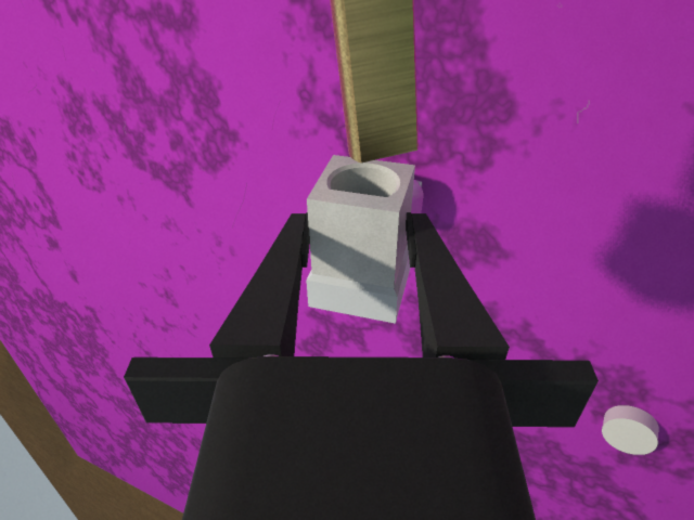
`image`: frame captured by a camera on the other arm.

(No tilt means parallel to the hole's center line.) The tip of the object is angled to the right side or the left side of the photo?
It is angled to the right side.
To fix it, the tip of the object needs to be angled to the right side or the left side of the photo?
It needs to be angled to the left side.
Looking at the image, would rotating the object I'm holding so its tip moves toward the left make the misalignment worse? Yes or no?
No
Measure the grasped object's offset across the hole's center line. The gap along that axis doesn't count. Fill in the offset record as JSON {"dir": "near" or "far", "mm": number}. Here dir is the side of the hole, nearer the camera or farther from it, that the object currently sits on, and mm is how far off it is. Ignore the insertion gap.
{"dir": "near", "mm": 1.6}
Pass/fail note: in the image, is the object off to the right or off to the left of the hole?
Off to the right
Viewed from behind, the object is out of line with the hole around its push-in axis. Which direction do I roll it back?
Clockwise
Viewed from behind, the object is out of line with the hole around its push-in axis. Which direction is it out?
Counterclockwise
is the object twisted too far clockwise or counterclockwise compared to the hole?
counterclockwise
